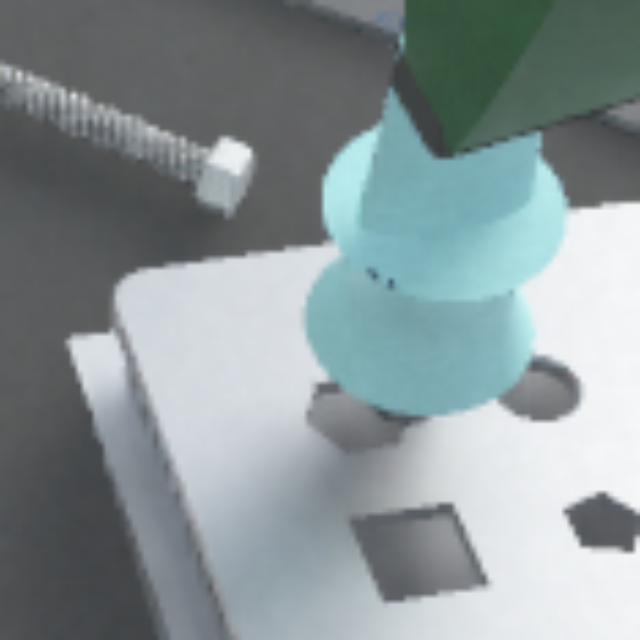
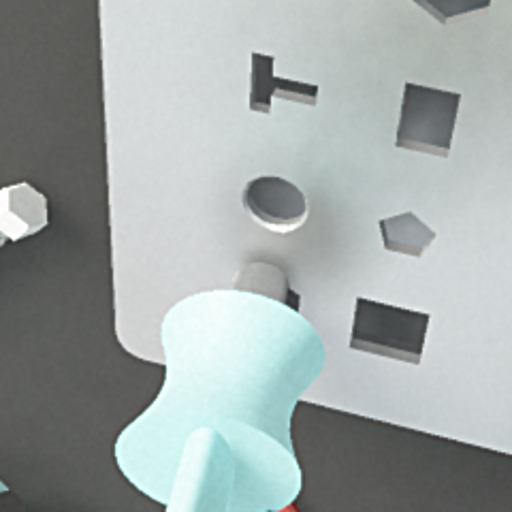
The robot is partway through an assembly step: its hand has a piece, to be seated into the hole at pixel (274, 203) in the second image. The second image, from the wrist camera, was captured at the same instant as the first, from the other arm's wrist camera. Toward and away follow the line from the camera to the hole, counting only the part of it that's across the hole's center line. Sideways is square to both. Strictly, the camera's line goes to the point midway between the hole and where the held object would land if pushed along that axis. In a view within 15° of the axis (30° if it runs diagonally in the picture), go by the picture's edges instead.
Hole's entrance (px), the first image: (535, 387)
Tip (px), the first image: (403, 395)
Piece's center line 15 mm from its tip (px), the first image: (427, 282)
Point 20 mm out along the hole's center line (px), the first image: (585, 212)
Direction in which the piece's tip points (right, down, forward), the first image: [0.04, 0.56, 0.83]
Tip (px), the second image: (262, 280)
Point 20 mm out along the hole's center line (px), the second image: (209, 334)
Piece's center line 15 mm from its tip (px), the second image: (231, 387)
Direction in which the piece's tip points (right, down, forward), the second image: [0.10, -0.58, 0.81]
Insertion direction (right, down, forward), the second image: [0.19, -0.50, 0.84]
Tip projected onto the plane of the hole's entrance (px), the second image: (264, 276)
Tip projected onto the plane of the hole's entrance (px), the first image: (402, 401)

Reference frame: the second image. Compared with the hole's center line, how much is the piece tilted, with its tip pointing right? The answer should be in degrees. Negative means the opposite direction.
-7

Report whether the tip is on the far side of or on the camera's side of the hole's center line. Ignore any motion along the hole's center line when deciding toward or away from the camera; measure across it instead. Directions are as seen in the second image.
Far side

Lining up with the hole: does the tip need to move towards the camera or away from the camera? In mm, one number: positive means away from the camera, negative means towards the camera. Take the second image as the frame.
-11.4

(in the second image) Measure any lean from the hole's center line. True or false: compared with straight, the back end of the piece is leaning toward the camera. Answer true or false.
false

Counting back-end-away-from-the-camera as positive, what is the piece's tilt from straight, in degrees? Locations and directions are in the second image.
2 degrees

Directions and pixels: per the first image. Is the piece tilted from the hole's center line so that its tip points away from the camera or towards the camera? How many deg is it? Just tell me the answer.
7° away
